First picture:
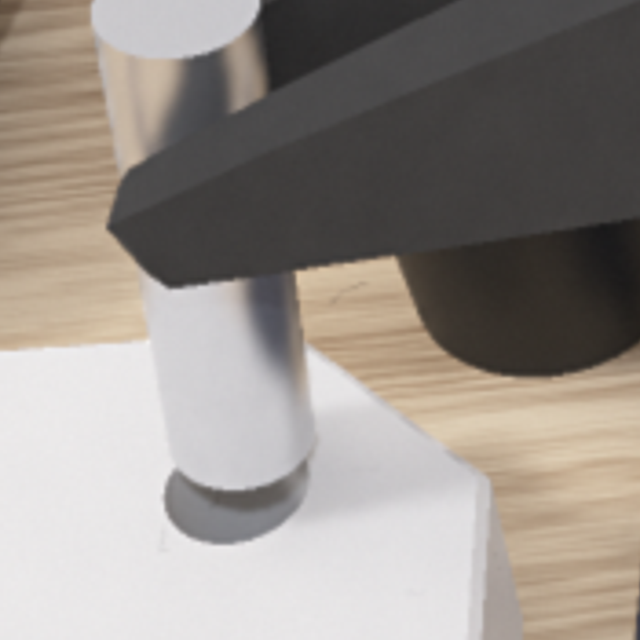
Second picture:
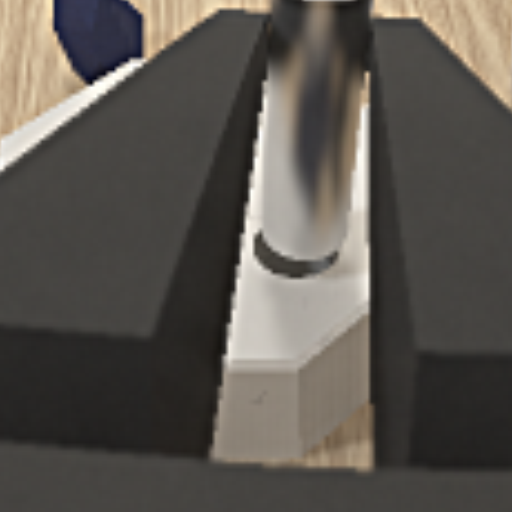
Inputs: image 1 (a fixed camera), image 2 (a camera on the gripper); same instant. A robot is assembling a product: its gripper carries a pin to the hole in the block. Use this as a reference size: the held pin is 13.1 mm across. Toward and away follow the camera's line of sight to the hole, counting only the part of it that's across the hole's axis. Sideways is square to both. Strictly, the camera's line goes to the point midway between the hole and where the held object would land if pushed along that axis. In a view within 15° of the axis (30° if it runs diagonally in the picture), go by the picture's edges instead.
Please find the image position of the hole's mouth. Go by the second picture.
[297, 245]
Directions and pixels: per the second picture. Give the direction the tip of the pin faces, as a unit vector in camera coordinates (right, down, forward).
[-0.07, 0.79, 0.61]
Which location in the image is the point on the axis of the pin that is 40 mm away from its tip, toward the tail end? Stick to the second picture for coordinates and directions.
[319, 25]
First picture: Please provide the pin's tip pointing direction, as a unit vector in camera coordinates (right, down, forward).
[-0.05, 0.75, 0.66]
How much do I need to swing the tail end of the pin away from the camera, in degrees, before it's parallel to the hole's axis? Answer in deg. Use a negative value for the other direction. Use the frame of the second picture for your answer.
+5
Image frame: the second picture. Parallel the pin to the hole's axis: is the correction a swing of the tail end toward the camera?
No
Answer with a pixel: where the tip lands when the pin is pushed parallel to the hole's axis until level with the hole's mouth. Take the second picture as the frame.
[304, 252]
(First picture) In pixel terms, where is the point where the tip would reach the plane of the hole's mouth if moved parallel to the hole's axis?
[255, 476]
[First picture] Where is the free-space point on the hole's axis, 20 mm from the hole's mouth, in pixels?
[189, 342]
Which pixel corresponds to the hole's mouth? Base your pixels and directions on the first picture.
[236, 486]
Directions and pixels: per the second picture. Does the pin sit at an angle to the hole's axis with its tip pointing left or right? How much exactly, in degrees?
Left, 3°
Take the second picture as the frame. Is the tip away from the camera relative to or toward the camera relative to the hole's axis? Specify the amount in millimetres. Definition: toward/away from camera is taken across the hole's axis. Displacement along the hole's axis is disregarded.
Toward, 1.6 mm
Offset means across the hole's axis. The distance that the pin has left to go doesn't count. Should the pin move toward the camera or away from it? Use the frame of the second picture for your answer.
away
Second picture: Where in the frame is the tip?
[304, 225]
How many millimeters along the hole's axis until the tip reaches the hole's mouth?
5.8 mm
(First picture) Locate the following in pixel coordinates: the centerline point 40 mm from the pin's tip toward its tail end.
[190, 101]
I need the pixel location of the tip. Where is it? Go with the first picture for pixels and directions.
[242, 435]
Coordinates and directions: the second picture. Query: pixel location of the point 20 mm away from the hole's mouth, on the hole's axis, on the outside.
[295, 147]
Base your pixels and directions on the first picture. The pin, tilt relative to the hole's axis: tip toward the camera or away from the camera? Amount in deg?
Toward, 1°
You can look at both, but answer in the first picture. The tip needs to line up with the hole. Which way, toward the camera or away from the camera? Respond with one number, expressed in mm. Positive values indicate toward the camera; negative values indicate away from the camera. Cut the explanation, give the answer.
+0.5
